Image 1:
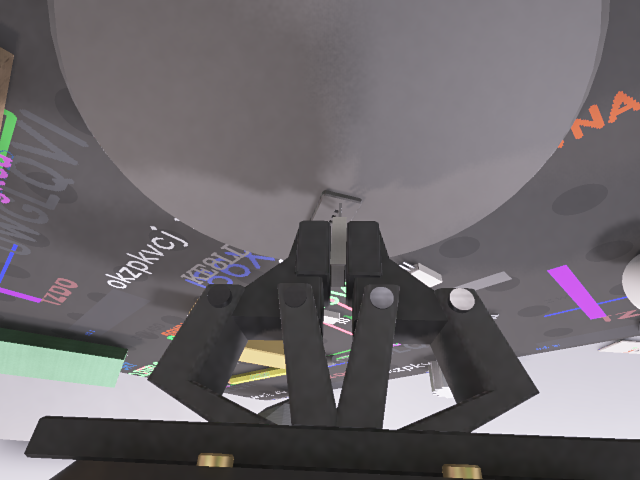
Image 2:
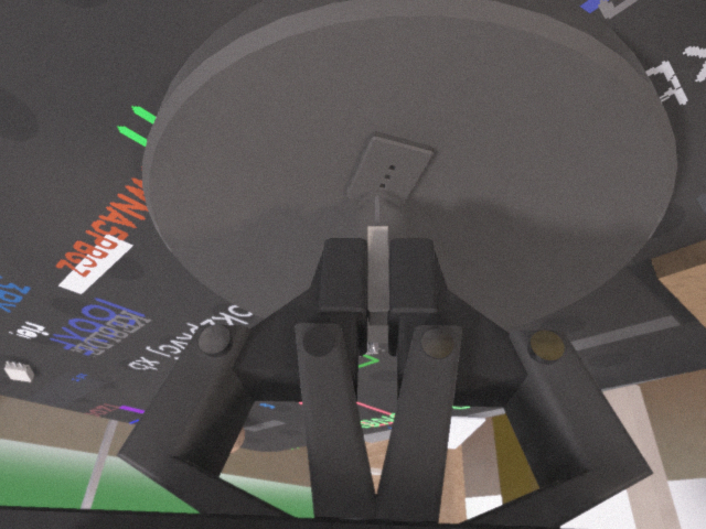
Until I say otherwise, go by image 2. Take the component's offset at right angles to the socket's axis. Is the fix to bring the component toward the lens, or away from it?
Toward the lens, 5.1 mm.
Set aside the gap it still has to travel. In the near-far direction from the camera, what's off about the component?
It's too far from the camera.
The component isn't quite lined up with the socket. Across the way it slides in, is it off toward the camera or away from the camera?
away
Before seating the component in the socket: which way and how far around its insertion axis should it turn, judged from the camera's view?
clockwise 19°
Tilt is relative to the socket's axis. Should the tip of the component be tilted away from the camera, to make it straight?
Yes
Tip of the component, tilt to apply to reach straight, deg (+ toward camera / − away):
-9°
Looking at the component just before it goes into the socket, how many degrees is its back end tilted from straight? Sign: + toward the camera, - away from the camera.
-9°
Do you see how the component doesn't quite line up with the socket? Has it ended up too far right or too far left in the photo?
It's ended up too far left.
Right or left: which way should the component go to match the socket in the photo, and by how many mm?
Right, 2.0 mm
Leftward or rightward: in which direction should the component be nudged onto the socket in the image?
Rightward
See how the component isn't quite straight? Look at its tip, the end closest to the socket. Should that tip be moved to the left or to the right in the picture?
Right
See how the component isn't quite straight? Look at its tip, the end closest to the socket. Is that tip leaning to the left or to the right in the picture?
Left
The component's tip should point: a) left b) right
b
